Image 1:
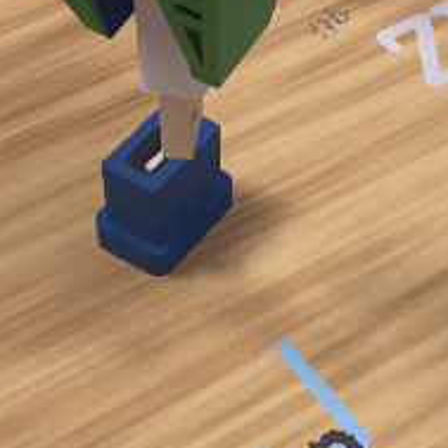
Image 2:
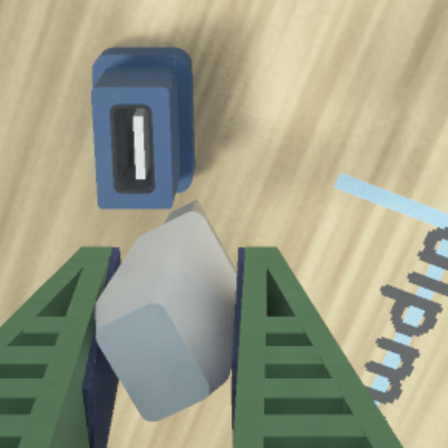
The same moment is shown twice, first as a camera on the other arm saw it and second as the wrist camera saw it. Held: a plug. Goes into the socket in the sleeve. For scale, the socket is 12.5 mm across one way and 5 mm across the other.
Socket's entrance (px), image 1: (161, 144)
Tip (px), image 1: (183, 134)
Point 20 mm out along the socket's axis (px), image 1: (155, 51)
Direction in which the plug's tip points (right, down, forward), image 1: [0.00, 0.72, 0.69]
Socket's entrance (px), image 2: (132, 149)
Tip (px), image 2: (204, 243)
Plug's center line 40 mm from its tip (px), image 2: (154, 361)
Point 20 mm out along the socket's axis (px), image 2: (112, 194)
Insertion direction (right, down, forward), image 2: [0.00, -0.34, 0.94]
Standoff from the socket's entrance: 15.5 mm
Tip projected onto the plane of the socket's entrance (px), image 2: (211, 205)
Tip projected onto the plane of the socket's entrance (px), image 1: (186, 205)
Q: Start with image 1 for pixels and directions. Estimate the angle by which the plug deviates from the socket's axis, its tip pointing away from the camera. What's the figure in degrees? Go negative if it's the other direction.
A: -6
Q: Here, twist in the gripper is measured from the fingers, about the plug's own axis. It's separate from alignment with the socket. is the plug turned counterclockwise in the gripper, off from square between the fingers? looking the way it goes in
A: yes
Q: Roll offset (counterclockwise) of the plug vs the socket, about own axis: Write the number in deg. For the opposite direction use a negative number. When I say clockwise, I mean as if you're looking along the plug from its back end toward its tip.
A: 28
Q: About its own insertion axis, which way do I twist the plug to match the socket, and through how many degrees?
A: Clockwise, through 28 degrees.
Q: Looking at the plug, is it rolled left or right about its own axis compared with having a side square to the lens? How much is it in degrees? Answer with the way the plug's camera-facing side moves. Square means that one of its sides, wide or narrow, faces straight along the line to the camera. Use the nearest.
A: Left, 10°
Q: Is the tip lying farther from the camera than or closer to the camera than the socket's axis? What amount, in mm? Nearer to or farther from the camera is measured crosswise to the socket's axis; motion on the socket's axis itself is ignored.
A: Closer, 13.9 mm
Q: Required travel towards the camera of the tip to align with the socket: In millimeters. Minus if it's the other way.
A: -13.9
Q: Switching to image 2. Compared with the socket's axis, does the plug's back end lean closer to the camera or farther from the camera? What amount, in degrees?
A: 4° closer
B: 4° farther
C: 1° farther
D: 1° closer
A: A
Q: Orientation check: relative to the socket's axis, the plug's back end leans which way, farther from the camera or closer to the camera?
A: Closer
